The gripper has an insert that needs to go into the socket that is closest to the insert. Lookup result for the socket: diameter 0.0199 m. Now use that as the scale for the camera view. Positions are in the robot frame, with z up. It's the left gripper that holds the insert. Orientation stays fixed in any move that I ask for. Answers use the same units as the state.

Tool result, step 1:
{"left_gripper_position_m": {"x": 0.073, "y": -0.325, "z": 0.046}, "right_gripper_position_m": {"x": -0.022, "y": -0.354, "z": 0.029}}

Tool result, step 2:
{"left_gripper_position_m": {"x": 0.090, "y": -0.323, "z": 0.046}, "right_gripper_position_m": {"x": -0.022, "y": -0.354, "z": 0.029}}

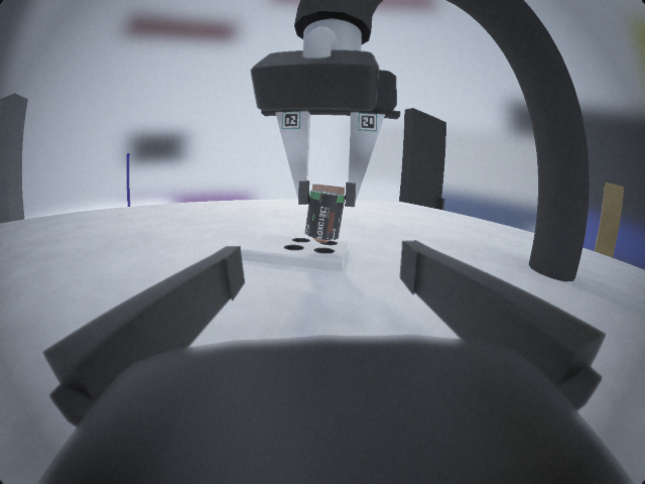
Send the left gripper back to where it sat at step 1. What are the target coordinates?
{"x": 0.073, "y": -0.325, "z": 0.046}
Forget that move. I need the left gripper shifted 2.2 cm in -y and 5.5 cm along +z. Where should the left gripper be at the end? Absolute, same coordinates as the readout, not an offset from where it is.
{"x": 0.090, "y": -0.345, "z": 0.101}
